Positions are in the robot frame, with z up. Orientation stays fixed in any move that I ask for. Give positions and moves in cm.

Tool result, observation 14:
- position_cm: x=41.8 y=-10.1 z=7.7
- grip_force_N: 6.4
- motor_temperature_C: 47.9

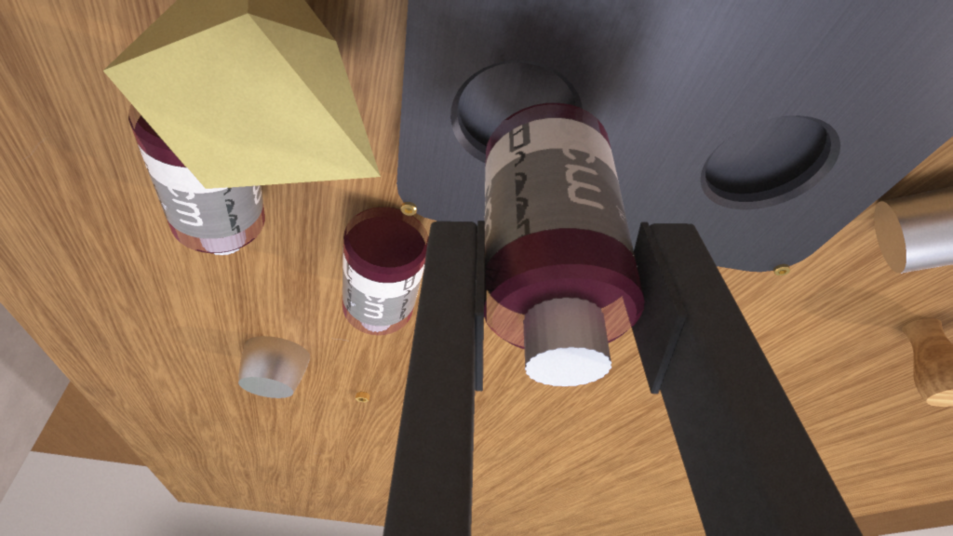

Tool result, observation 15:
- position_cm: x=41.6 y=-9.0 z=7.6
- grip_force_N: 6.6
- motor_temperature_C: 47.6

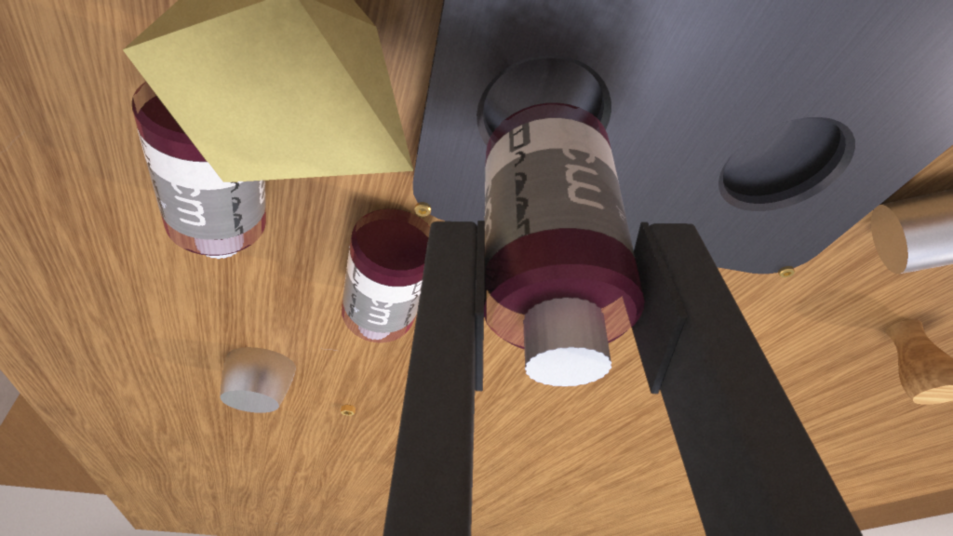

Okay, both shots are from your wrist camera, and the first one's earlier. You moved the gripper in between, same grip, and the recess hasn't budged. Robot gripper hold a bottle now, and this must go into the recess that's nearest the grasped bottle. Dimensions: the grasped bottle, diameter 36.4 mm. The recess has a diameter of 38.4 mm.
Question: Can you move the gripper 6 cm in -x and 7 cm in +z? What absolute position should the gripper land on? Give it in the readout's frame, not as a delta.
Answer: x=35.6 y=-9.0 z=14.6

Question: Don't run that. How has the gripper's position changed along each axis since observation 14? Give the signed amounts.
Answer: x=-0.2 y=1.1 z=-0.1

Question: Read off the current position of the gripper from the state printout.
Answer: x=41.6 y=-9.0 z=7.6

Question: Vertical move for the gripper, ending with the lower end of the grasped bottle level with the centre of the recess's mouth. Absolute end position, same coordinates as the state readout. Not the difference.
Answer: x=41.6 y=-9.0 z=6.0
